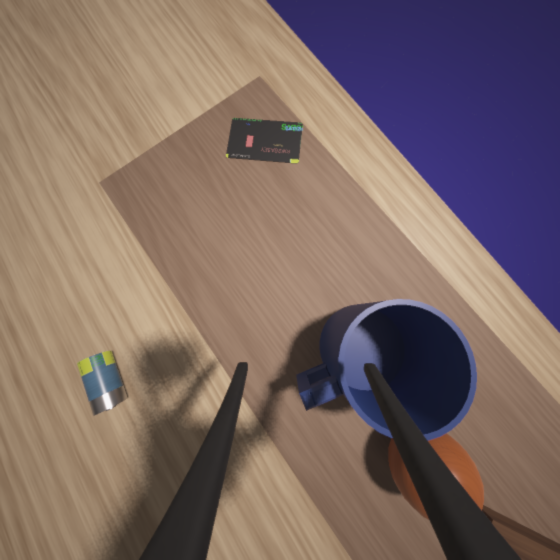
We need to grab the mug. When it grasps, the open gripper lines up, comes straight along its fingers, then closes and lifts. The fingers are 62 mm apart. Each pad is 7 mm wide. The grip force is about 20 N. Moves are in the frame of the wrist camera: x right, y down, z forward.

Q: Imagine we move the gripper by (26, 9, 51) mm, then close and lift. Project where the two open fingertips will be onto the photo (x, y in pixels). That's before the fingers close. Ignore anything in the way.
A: (290, 350) and (370, 351)

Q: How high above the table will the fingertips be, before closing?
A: 49 mm

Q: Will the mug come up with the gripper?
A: Yes.

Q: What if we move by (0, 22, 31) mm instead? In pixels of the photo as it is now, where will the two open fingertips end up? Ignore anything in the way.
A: (254, 379) and (345, 380)

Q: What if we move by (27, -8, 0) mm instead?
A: (297, 351) and (414, 352)

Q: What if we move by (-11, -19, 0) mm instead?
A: (228, 329) and (343, 330)

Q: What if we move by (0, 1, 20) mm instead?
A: (252, 354) and (351, 355)

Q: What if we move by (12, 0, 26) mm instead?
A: (272, 349) and (366, 350)

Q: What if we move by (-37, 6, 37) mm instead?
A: (204, 353) and (290, 354)

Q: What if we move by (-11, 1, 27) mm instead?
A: (237, 350) and (331, 351)

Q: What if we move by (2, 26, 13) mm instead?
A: (254, 399) and (358, 401)
